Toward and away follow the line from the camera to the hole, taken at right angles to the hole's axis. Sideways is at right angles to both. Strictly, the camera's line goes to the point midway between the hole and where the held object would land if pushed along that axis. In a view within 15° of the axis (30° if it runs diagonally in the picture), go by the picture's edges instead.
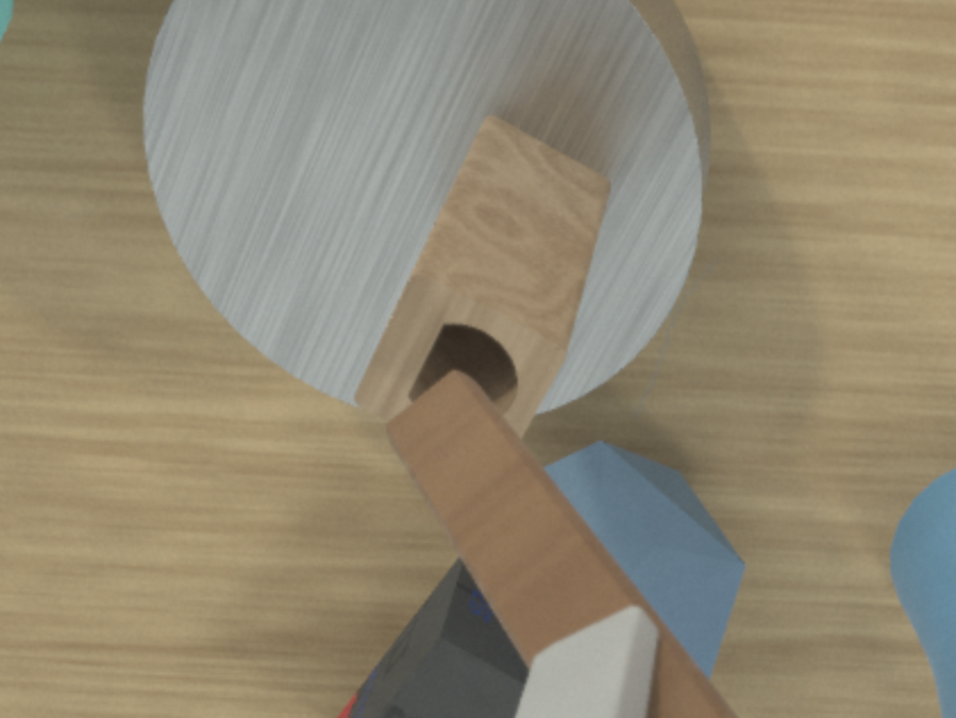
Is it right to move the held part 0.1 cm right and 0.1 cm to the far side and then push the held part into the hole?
Not yet. That move goes the wrong way. Tilt the held part's back end 20° left and 16° to the far side, pivoting on its tip. Turn it 29° counterclockwise, as seen from its back end. Shift the held part 0.1 cm right and 0.1 cm to the near side. Then guide it straight in.
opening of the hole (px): [459, 377]
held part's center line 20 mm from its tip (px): [489, 492]
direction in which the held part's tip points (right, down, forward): [-0.41, -0.47, 0.78]
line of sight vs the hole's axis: 30°
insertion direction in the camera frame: [0.01, -0.60, 0.80]
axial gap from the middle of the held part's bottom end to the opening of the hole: 0.7 cm
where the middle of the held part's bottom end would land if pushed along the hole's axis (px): [449, 385]
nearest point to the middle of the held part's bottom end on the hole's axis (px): [447, 409]
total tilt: 26°
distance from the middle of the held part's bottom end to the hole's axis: 0.1 cm
